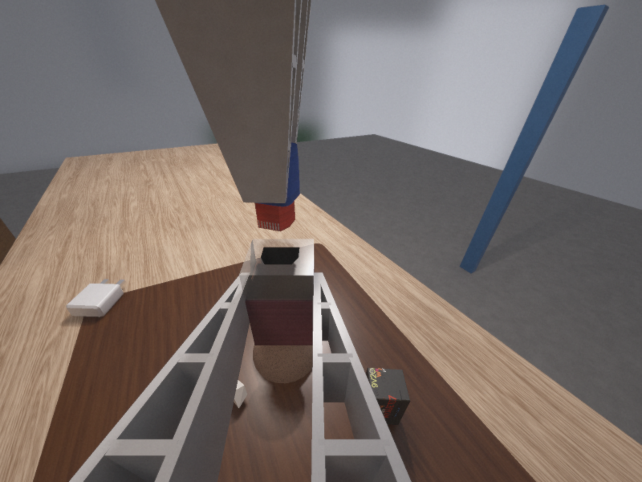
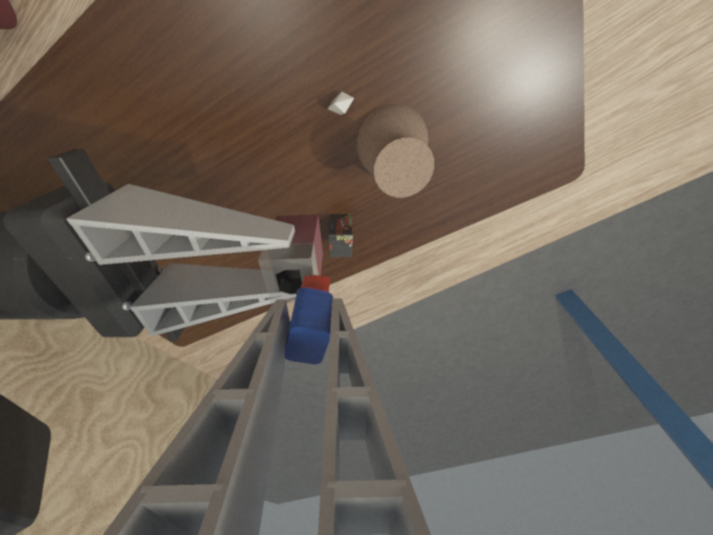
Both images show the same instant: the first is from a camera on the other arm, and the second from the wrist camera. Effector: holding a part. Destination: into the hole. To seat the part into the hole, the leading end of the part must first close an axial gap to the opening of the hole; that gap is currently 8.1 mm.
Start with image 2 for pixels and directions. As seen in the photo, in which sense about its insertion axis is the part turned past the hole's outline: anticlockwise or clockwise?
clockwise
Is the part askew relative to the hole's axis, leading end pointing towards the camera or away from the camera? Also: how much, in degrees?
0°
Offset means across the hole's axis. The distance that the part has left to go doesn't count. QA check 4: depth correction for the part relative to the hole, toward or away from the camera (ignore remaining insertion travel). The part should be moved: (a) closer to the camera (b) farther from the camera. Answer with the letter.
b
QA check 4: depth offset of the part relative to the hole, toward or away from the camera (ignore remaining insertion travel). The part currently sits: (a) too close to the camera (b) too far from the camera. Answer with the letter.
a
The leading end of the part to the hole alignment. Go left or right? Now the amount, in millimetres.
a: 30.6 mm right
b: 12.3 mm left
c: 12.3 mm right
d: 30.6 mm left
b
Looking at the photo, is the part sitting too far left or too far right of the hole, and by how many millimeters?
Too far right, 12.3 mm
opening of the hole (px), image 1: (280, 255)
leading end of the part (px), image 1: (275, 223)
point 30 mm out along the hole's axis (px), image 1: (273, 190)
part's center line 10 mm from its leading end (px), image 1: (273, 204)
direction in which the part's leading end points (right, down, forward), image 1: [0.00, 0.83, 0.56]
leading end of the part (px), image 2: (314, 287)
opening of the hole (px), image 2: (289, 282)
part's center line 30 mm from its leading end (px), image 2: (308, 336)
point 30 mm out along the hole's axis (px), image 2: (278, 328)
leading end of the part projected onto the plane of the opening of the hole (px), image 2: (315, 276)
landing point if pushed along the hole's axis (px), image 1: (276, 238)
